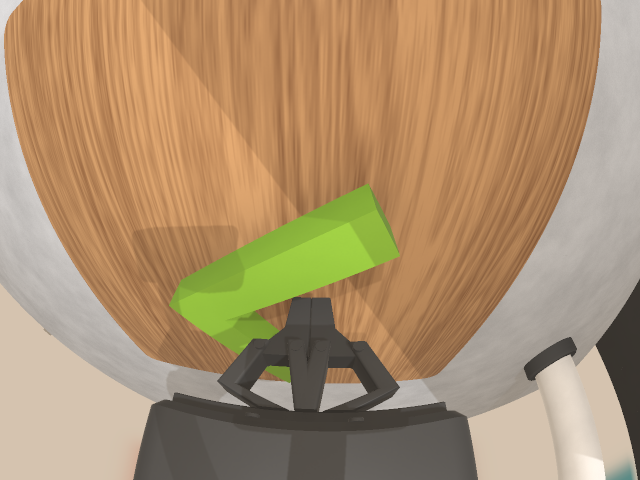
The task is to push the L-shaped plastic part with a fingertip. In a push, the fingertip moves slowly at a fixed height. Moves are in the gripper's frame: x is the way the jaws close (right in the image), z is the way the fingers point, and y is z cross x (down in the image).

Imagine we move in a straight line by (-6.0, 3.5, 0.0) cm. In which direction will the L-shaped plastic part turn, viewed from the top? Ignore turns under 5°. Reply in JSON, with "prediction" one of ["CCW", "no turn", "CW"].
{"prediction": "no turn"}
